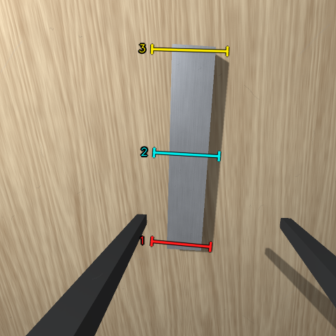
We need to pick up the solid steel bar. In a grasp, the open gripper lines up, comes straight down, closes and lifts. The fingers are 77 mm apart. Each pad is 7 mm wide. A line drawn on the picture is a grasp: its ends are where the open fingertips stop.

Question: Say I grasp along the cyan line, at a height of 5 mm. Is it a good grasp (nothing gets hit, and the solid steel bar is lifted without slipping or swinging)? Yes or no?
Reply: Yes
